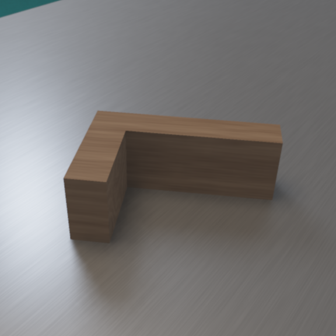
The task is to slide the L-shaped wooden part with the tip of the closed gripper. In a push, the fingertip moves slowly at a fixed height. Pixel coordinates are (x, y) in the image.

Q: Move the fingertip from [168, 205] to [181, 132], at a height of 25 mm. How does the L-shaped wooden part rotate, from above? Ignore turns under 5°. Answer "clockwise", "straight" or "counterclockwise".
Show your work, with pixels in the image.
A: In the image, it goes mostly up.
The center of mass is at [159, 163]. Projected to the push's height, it's at [159, 148].
The push's line passes right of the center of mass.
Pushing up, right of the center of mass, turns it counterclockwise.
Answer: counterclockwise
